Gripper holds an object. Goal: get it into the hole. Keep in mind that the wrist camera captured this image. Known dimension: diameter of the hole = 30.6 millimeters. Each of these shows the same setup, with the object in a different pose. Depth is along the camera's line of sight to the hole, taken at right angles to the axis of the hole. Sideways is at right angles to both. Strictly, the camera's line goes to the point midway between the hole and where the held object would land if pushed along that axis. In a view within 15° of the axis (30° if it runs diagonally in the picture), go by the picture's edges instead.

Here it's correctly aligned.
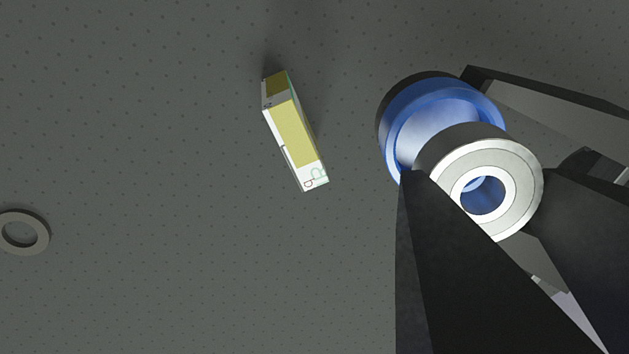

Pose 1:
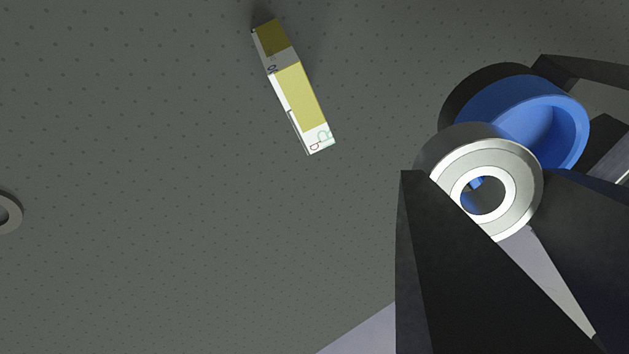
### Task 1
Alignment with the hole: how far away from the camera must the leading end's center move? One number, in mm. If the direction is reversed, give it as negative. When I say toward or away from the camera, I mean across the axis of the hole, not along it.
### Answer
19.0
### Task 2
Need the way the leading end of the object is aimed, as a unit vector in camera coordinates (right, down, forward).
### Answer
[-0.01, -0.43, 0.90]

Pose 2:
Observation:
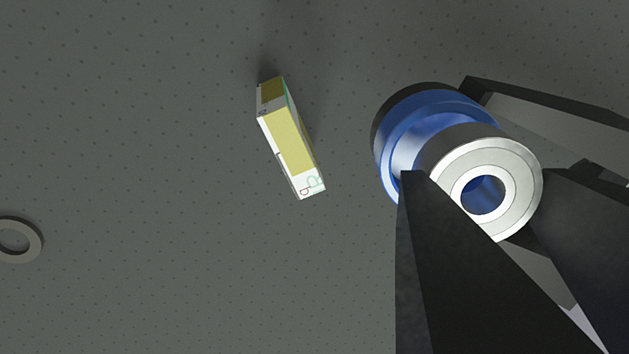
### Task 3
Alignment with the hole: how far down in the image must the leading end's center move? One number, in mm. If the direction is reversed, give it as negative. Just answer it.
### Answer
1.8
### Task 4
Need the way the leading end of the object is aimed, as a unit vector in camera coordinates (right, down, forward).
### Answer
[-0.02, -0.40, 0.91]

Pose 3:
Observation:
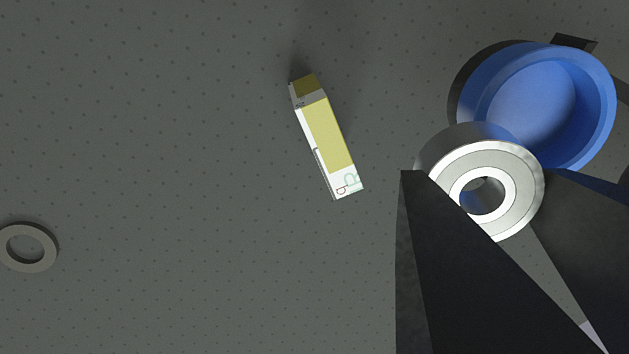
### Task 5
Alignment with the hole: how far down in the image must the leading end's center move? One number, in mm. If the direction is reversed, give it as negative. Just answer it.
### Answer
-13.7
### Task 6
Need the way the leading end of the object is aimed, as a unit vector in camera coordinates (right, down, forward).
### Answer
[0.05, -0.45, 0.89]

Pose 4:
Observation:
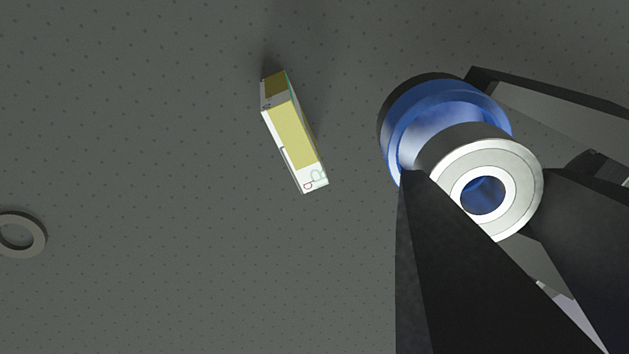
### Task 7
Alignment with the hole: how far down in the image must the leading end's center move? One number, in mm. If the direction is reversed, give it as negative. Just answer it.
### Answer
-0.4
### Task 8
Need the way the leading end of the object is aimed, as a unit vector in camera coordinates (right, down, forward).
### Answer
[-0.01, -0.43, 0.90]

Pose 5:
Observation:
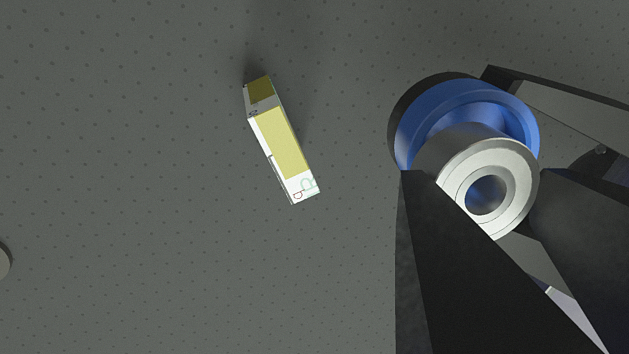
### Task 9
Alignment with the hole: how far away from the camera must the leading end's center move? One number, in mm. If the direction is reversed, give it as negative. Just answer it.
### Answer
1.9
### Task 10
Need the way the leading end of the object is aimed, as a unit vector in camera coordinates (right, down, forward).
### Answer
[-0.20, -0.41, 0.89]
